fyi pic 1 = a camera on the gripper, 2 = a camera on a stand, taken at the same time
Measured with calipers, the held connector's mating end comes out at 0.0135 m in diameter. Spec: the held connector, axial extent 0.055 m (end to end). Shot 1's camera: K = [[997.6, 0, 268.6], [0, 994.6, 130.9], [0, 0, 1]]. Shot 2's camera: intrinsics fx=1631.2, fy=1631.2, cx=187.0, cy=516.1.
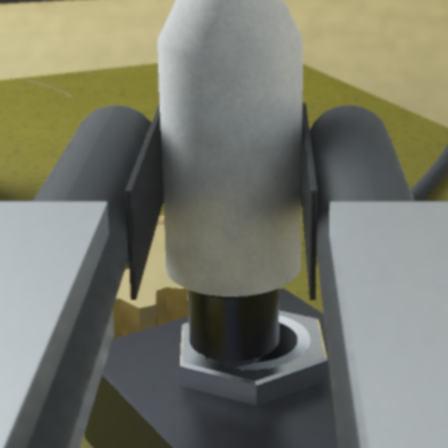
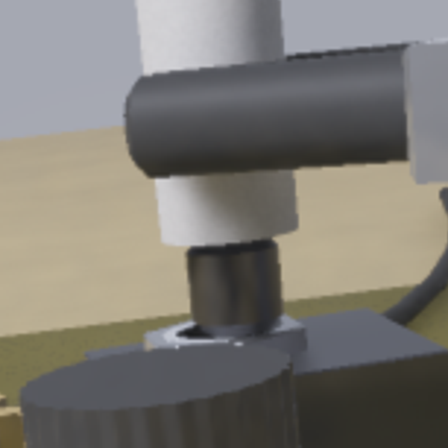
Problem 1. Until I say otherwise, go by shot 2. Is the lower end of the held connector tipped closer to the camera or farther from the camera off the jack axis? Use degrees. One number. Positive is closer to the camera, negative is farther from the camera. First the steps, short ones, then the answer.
If it were straight, the held connector would be seen about 79° from end-on
It's seen about 80° from end-on
Its top leans 80 - 79 = 1° farther from the camera, so its lower end points closer to the camera
Final answer: 1
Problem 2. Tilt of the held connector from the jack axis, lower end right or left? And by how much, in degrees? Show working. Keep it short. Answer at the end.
Lower end at (239, 330)
30 mm back along its center line: (219, 119)
If it were straight, that would be at (216, 120)
The difference has a component of 3.4 px right
At about 7.14 px/mm, that's 3.4 / 7.14 = 0.5 mm
Its top leans asin(0.5 / 30) = 1° that way, so its lower end points left
Final answer: left, 1°
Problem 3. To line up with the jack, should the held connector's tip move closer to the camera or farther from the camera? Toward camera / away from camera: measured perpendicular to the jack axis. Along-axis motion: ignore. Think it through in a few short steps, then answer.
Shot 2: lower end at (239, 330), jack at (223, 329)
Shot 1: lower end at (234, 350), jack at (252, 339)
Let g be the gap along the axis, d the offset away from shot 2's camera, and s the offset to the right in shot 2
s ≈ 2.4 mm
In shot 2 it looks -0.5 mm out along the axis: 0.98 g + 0.19 d = -0.5
In shot 1 it looks -2.7 mm across the axis (right is positive): 0.94 d + 0.35 s = -2.7
Solving: g = 0.2 mm, d = -3.8 mm
Final answer: farther
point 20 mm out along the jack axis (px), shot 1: (250, 219)
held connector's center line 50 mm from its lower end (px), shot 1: (230, 23)
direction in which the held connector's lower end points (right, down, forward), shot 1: [0.00, 0.95, 0.30]
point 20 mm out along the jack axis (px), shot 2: (207, 192)
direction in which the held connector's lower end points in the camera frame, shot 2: [0.10, 0.95, 0.29]
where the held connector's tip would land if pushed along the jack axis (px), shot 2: (239, 332)
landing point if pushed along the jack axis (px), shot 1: (234, 351)
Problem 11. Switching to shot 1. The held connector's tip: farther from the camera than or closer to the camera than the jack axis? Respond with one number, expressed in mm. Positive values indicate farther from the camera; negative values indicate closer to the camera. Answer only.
-3.5
